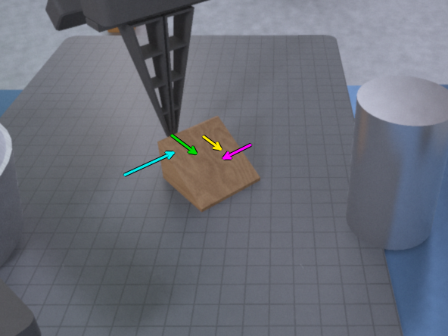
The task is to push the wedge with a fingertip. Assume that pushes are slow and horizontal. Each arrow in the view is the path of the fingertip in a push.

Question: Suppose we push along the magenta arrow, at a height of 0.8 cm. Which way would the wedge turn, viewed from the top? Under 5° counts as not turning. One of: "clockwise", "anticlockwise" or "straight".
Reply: straight
